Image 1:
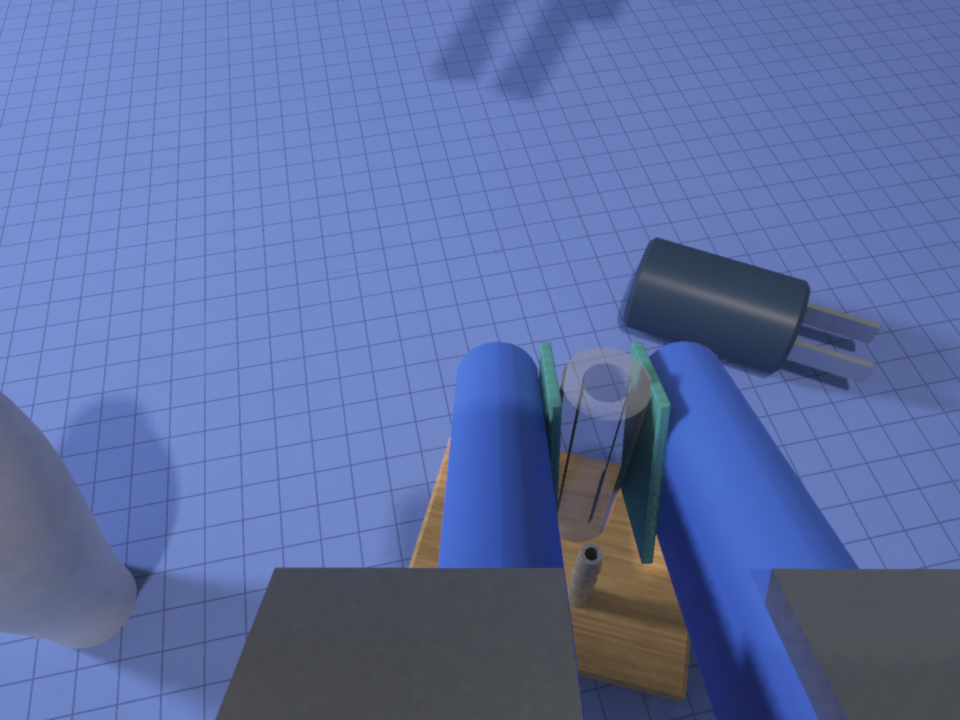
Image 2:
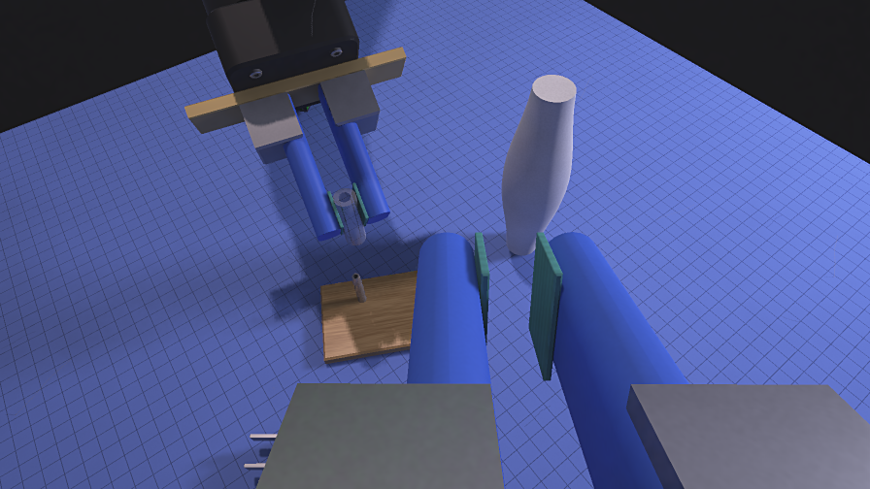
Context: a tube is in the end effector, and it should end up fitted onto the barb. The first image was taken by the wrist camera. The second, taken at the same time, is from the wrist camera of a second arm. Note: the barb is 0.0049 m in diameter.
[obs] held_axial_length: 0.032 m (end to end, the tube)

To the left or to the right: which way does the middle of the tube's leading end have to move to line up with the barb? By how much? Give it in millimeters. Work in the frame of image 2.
5.2 mm left
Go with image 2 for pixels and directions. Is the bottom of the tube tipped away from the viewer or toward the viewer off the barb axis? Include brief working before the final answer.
If it were straight, the tube would be seen about 37° from end-on
It's seen about 34° from end-on
Its rear end leans 37 - 34 = 3° toward the viewer, so its bottom points away from the viewer
So: away
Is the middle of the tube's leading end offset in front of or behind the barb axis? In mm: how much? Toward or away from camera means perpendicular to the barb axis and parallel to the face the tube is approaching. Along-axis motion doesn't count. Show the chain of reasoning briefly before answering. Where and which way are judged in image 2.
Image 2: bottom at (355, 237), barb at (355, 276)
Image 1: bottom at (575, 510), barb at (591, 553)
Let g be the gap along the axis, d the offset away from image 2's camera, and s the offset to the right in image 2
s ≈ 5.2 mm
In image 2 it looks 18.1 mm out along the axis: 0.54 g + 0.84 d - 0.02 s = 18.1
In image 1 it looks 5.0 mm out along the axis: 0.36 g - 0.9 d - 0.24 s = 5.0
Solving: g = 27.4 mm, d = 4.0 mm
So: 4.0 mm behind
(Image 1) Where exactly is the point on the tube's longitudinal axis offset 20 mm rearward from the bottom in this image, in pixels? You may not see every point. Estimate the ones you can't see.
(593, 438)
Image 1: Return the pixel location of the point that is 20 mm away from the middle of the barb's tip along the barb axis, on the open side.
(605, 508)
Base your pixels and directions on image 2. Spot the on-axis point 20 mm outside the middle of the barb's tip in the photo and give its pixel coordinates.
(349, 255)
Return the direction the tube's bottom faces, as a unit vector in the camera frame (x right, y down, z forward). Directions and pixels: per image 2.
[0.02, 0.53, 0.85]
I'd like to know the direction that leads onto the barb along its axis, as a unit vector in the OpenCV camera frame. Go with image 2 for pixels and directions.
[0.02, 0.57, 0.82]
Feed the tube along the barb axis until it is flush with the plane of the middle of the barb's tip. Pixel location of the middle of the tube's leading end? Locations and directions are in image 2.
(363, 267)
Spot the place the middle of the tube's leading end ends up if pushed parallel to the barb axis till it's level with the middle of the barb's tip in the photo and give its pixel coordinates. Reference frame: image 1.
(560, 573)
